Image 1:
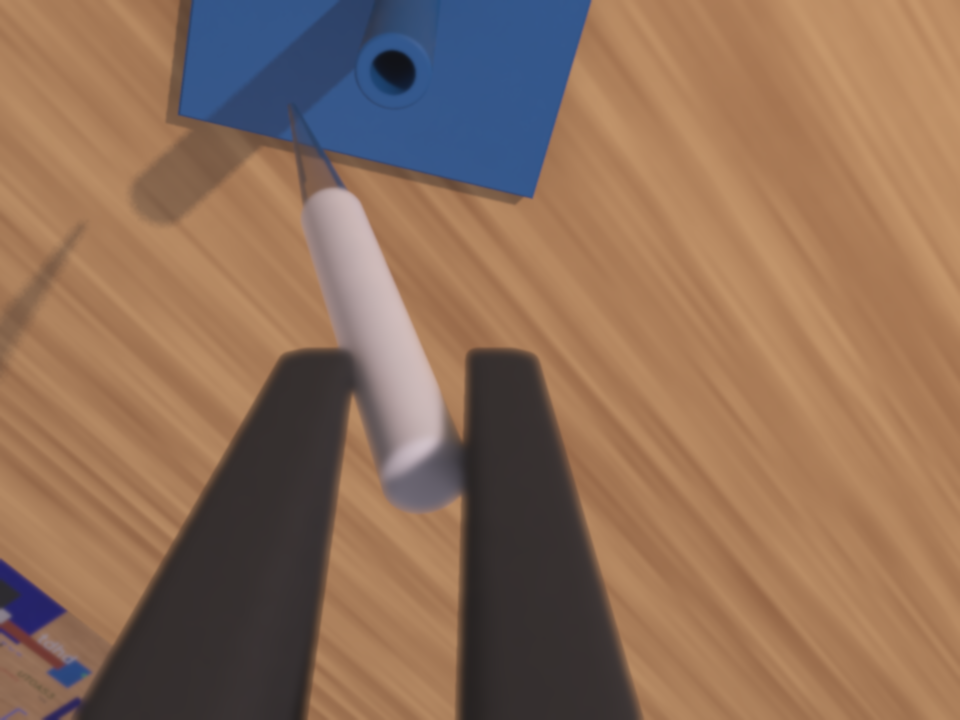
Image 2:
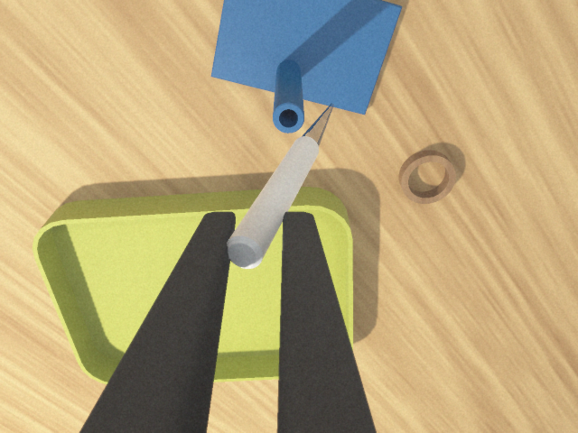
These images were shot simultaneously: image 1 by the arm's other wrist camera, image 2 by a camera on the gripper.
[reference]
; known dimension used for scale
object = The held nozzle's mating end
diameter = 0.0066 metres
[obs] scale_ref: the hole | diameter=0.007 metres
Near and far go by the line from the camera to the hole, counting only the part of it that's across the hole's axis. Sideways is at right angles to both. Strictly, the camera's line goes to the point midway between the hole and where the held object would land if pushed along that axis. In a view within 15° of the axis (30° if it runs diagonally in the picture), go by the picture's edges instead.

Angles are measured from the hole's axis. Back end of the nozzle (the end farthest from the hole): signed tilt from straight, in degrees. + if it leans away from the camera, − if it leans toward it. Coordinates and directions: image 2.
-2°

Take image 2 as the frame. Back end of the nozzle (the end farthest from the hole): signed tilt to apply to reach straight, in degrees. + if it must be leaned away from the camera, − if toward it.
2°

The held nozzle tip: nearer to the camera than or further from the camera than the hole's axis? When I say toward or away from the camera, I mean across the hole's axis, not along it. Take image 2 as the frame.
nearer

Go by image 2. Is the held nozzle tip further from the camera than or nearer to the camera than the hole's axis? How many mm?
nearer, 3 mm

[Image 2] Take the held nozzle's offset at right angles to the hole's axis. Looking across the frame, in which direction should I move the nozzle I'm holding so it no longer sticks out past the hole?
To the left.

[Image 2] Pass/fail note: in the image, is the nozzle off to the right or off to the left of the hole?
Off to the right

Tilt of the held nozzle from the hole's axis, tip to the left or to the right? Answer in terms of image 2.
right

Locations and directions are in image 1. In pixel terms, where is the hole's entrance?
(392, 72)

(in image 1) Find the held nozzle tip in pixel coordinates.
(291, 106)

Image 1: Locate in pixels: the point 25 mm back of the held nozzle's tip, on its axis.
(313, 166)

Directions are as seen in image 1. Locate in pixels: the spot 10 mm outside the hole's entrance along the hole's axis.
(388, 93)

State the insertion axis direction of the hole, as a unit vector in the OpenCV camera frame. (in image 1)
[0.00, -0.51, 0.86]

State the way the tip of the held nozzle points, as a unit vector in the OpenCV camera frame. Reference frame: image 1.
[-0.25, -0.50, 0.83]

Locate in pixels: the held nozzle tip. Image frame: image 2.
(332, 105)

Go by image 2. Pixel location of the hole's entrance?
(288, 118)

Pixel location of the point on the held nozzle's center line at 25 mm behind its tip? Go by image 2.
(318, 128)

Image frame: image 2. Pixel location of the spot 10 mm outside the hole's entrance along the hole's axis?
(288, 128)

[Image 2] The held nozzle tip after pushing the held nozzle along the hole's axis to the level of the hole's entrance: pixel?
(332, 104)

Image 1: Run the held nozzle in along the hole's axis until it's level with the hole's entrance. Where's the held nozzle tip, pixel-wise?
(292, 105)
